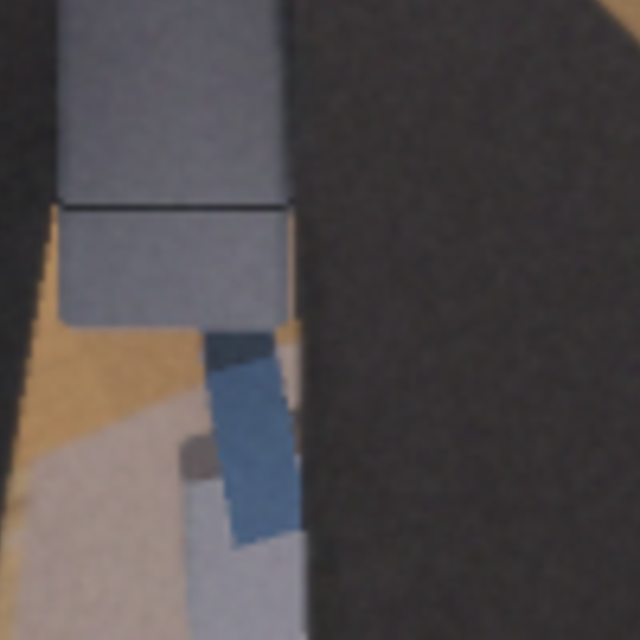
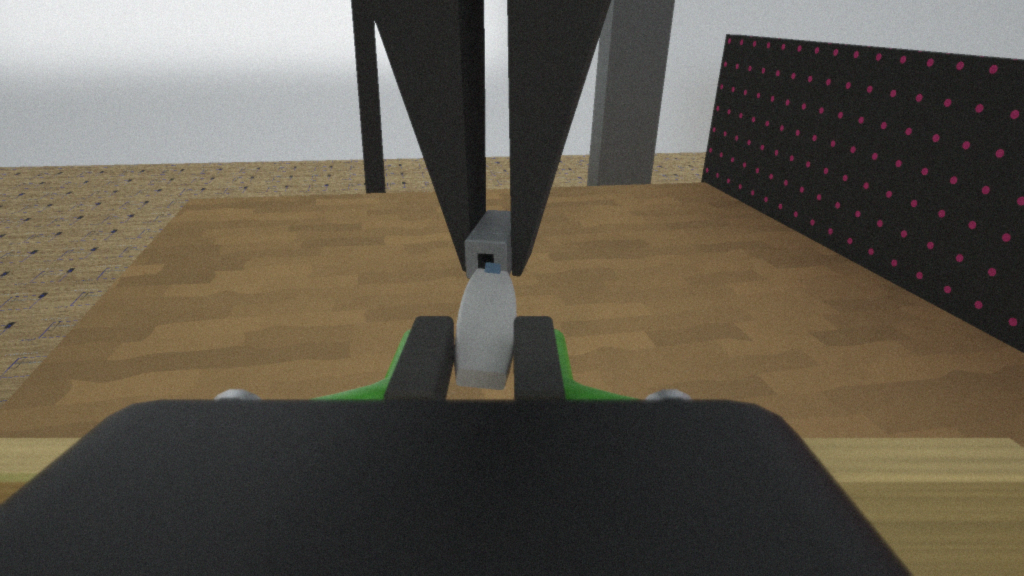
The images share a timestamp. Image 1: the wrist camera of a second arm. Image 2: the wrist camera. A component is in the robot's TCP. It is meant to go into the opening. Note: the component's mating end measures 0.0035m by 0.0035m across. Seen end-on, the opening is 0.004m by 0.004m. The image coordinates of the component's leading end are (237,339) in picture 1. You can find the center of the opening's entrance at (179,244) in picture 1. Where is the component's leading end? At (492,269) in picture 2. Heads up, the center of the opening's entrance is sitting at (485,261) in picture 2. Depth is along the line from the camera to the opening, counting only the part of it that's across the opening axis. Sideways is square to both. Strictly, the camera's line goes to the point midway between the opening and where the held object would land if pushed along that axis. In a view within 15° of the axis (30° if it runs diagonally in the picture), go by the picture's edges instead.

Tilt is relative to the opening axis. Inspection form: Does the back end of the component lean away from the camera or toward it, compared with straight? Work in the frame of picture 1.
The back end leans 7° toward the camera.

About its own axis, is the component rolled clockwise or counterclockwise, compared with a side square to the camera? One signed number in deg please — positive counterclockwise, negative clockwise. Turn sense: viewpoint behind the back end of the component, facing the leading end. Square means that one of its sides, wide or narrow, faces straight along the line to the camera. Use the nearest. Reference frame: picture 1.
2

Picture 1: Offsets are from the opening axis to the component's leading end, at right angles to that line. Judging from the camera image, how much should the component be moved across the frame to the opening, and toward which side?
3 mm toward the left

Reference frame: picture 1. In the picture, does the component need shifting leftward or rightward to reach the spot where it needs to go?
It needs shifting leftward.
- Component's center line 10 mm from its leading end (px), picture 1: (277,559)
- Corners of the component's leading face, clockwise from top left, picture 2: (485,262), (500,263), (499,277), (484,276)
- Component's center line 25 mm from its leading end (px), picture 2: (488,307)
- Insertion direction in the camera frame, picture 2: [0.19, -0.43, 0.88]
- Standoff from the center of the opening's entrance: 5 mm
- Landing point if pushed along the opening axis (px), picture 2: (496,262)
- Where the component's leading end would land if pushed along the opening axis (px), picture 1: (237,243)

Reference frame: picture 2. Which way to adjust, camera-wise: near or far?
Far.

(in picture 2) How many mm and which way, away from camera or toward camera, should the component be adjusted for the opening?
1 mm away from the camera.
